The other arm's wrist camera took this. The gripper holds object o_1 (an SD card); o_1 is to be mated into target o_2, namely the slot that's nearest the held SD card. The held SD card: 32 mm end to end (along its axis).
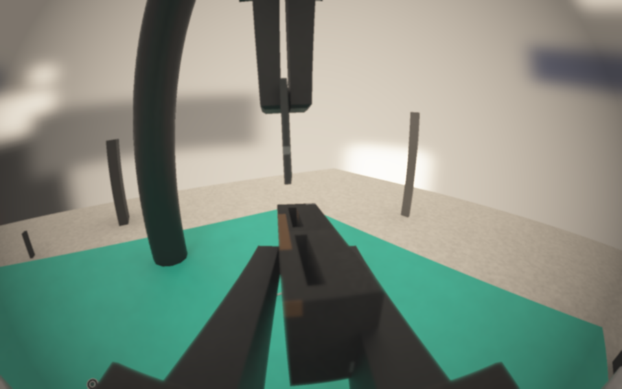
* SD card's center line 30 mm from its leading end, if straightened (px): (287, 93)
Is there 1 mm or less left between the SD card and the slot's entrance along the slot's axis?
No
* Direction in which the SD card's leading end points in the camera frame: [0.04, 0.98, 0.18]
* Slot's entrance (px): (294, 215)
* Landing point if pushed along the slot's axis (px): (289, 213)
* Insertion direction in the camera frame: [0.01, 0.98, 0.17]
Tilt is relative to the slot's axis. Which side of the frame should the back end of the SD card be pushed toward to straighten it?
Right
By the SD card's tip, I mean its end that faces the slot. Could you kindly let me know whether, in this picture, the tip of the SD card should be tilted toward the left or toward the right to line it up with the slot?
The tip should be tilted toward the left.
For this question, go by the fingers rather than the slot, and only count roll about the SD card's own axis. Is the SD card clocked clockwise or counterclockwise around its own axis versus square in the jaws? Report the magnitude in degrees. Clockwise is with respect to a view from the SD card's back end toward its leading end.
Clockwise, 5°
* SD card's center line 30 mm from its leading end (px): (285, 93)
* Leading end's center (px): (288, 180)
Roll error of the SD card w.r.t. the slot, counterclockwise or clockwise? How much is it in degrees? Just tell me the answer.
Clockwise, 5°
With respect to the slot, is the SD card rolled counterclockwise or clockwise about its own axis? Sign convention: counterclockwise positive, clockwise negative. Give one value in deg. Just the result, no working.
-5
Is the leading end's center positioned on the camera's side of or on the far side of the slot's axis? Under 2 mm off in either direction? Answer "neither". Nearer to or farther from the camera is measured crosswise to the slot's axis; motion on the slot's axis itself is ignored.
Far side
